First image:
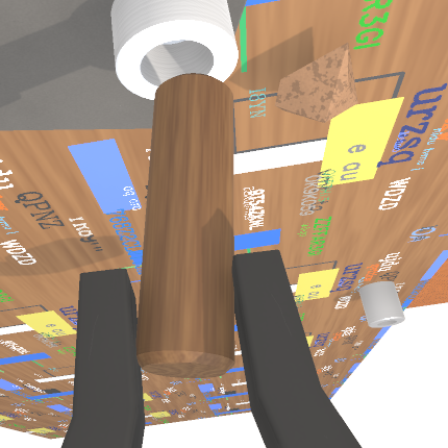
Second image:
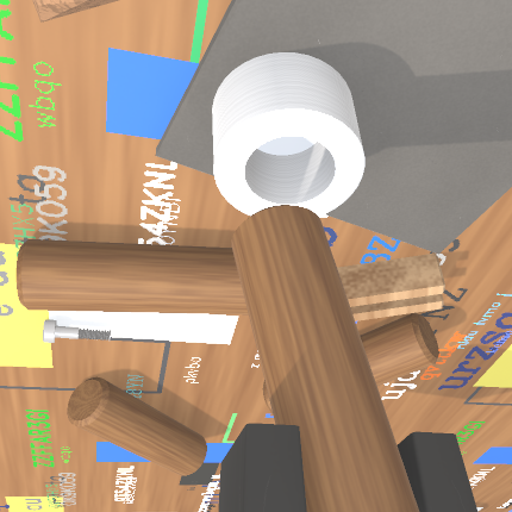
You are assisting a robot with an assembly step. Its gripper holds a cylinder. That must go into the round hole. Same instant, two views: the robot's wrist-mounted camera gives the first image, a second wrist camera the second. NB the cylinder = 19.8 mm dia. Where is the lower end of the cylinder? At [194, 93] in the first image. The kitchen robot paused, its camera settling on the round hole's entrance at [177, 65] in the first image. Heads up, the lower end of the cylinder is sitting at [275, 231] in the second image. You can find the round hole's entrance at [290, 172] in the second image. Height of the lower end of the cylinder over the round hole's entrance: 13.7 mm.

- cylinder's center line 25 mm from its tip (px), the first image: [190, 180]
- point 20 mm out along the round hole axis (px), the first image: [186, 126]
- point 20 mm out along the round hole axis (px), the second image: [298, 240]
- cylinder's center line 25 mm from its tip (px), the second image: [304, 328]
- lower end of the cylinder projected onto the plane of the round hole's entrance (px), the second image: [271, 185]
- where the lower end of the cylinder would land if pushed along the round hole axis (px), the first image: [187, 52]
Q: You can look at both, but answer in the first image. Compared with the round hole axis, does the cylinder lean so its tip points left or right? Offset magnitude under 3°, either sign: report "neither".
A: right
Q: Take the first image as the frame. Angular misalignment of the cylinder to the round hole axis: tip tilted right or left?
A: right
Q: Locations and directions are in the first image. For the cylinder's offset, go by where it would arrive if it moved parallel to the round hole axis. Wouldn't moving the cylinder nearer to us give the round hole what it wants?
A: No
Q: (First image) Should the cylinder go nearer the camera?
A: No
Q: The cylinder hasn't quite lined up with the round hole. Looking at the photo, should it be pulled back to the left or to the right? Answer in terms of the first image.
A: It should be pulled back to the left.
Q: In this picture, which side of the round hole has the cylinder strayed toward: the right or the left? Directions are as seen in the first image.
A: It has strayed toward the right.
